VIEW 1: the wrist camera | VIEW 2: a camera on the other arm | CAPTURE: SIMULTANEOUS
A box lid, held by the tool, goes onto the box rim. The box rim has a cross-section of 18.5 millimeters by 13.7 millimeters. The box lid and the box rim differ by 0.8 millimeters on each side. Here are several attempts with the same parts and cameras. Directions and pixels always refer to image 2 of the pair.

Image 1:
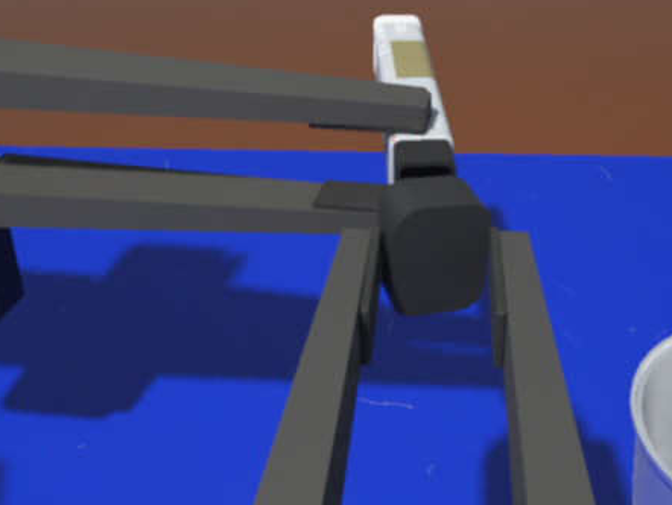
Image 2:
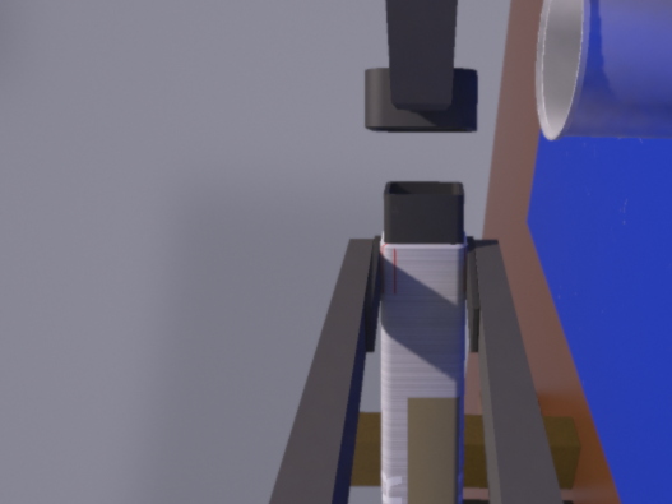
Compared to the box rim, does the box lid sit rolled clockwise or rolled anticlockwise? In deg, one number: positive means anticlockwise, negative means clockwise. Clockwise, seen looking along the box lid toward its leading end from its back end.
-5

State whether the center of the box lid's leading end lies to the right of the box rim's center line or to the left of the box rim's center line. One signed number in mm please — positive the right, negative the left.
-0.5

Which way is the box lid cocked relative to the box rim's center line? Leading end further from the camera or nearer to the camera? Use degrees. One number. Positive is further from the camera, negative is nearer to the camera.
-13
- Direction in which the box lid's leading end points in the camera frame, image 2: [-0.01, 1.00, -0.01]

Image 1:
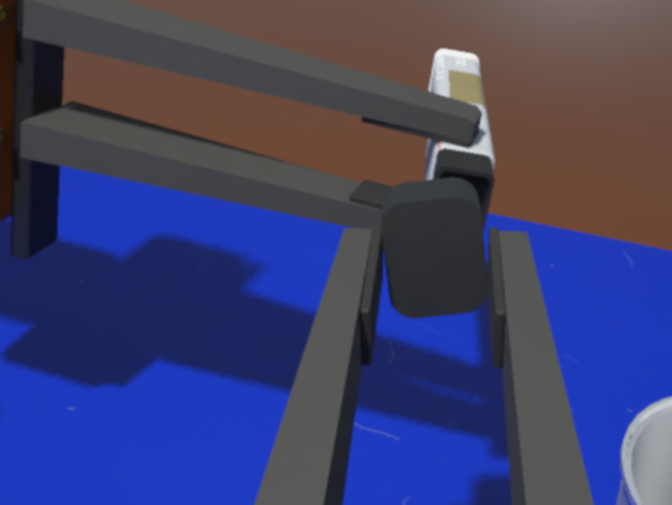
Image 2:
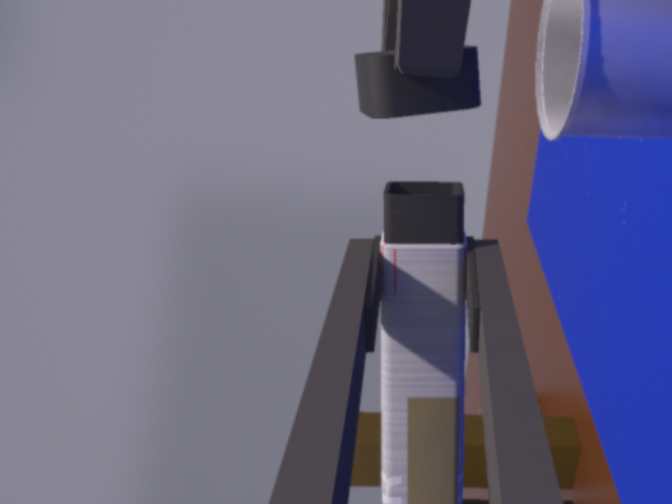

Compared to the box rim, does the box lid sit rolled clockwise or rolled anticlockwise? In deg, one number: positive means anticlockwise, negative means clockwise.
16

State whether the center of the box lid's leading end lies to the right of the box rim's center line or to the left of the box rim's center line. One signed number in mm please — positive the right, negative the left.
-1.2

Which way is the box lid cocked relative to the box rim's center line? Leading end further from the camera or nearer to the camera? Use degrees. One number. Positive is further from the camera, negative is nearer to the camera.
0
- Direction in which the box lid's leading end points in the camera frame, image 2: [0.07, 0.98, 0.20]

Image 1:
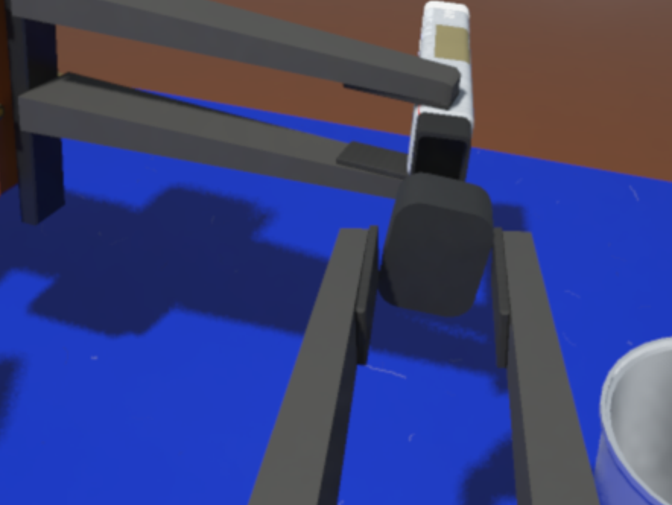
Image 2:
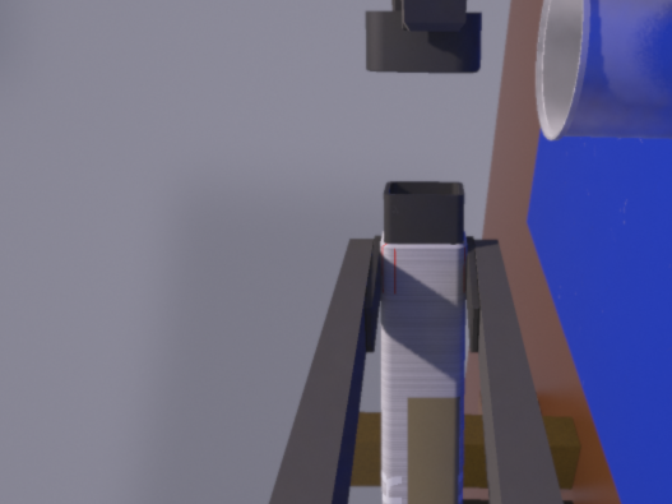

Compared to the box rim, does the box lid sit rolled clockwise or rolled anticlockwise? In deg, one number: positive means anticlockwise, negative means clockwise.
-6

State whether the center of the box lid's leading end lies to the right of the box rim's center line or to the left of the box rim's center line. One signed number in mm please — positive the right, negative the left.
0.0

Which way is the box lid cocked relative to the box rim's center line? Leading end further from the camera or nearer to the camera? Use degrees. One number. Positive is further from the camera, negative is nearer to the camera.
0
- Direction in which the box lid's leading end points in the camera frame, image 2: [-0.01, 0.98, 0.21]

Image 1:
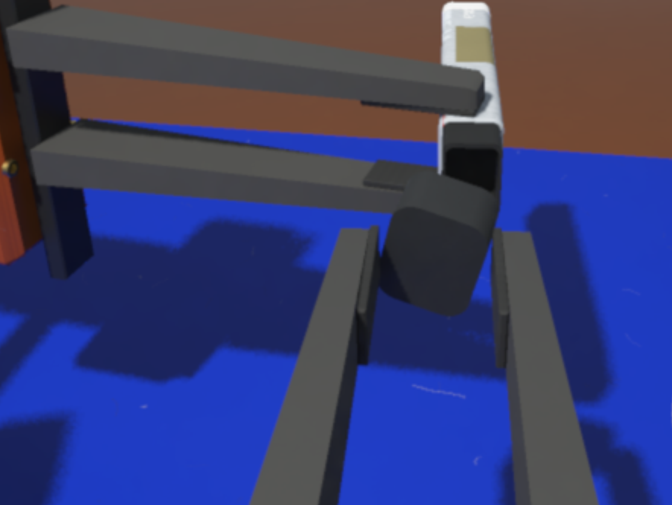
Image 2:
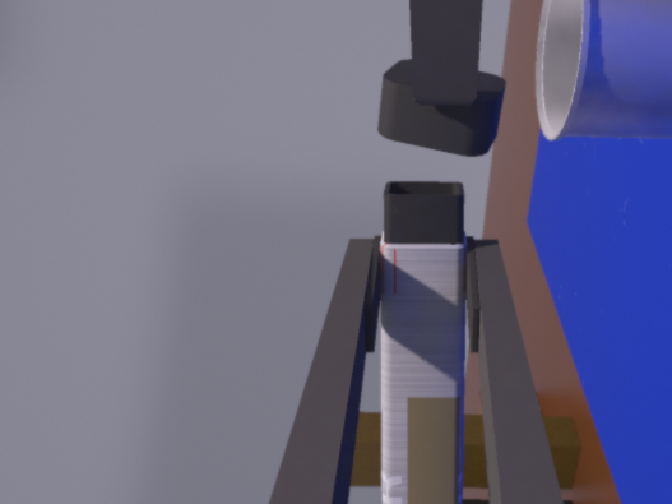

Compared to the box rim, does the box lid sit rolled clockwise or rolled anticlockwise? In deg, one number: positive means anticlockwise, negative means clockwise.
-14

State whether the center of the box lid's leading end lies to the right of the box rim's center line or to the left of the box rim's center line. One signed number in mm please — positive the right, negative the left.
3.1

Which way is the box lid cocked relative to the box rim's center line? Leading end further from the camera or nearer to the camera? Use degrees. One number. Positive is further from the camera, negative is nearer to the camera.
13
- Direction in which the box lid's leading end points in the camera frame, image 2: [-0.13, 0.90, 0.41]

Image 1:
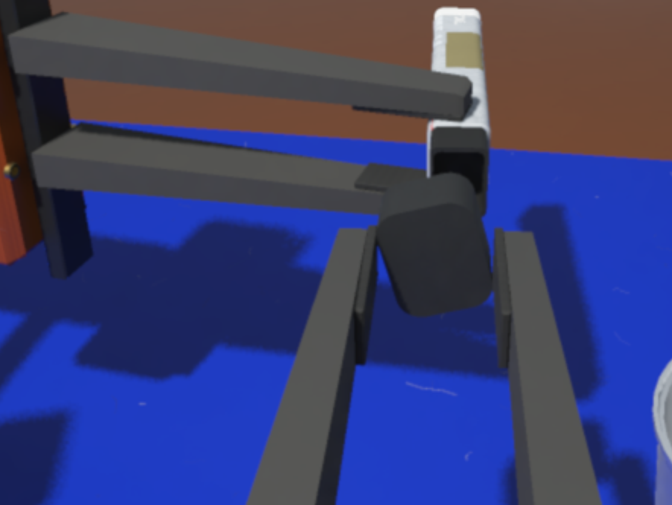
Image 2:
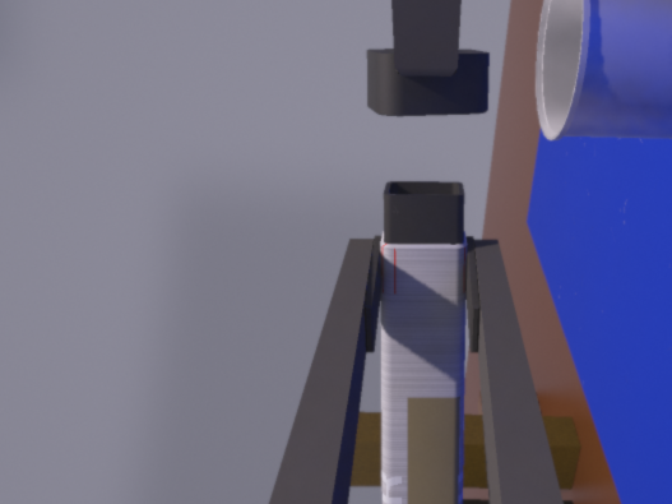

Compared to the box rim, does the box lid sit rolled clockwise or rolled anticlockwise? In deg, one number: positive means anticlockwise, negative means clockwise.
15

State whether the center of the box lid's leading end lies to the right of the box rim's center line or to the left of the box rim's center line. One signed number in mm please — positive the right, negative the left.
0.5

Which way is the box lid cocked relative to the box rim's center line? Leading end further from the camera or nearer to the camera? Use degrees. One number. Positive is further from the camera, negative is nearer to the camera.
0
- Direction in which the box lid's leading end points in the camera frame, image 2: [-0.01, 0.98, 0.21]

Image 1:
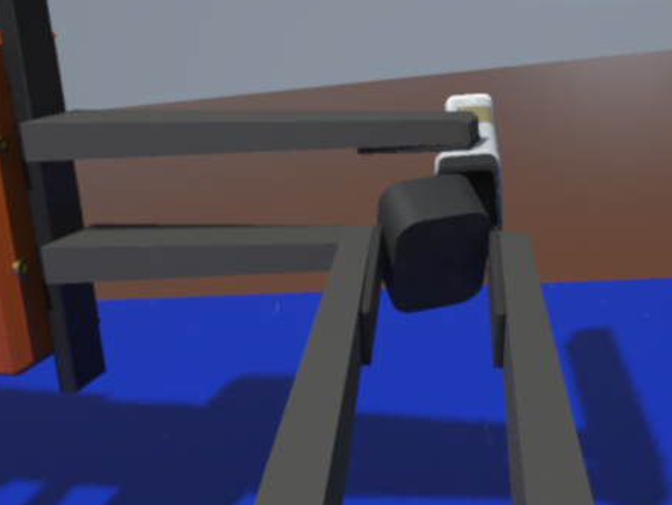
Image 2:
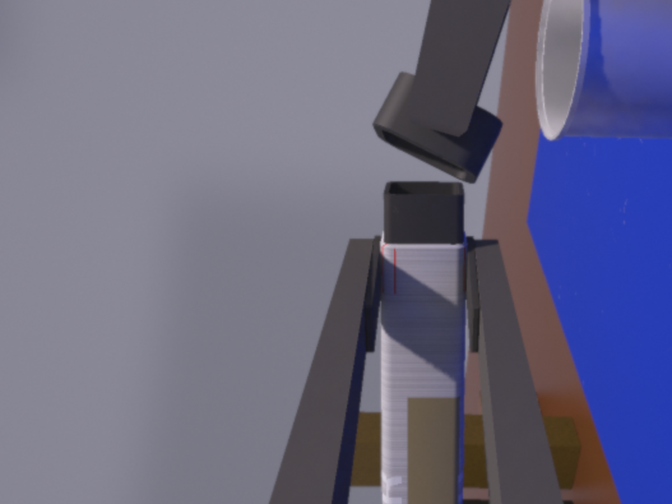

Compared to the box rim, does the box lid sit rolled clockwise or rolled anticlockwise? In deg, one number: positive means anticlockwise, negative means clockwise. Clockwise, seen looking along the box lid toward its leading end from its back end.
-6

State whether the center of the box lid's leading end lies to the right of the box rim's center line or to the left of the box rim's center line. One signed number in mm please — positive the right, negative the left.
0.0

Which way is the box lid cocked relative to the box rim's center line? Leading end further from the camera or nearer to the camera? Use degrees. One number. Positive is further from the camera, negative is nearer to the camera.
-20
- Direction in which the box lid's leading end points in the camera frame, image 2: [-0.45, 0.88, -0.15]
